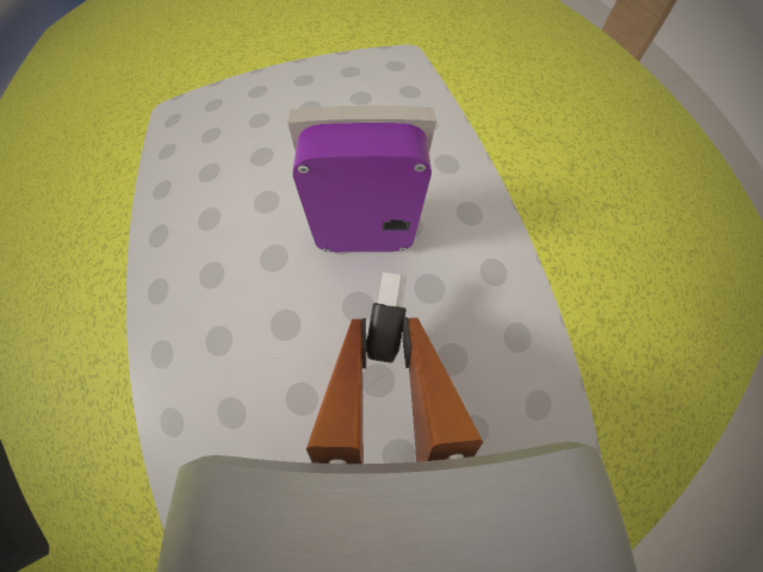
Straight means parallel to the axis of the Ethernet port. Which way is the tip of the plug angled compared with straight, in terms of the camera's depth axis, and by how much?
Toward the camera, 18°
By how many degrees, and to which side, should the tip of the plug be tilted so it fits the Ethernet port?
12° to the left
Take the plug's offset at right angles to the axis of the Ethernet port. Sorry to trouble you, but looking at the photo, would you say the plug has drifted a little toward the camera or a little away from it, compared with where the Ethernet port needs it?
toward
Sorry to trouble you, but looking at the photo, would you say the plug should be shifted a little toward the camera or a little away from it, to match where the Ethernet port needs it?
away
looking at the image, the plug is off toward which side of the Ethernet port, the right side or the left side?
the left side
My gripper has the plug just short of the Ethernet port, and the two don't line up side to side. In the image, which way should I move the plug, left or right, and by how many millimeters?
Right, 2 mm
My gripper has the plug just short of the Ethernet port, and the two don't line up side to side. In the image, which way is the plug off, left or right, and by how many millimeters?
Left, 2 mm
